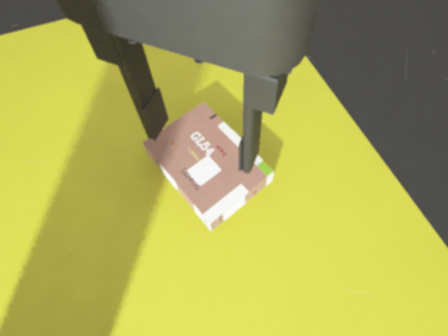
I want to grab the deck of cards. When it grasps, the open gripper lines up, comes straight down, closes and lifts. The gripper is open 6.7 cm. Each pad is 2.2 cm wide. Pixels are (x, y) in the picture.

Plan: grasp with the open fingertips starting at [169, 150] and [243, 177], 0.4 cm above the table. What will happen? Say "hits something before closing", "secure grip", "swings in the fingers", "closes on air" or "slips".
hits something before closing
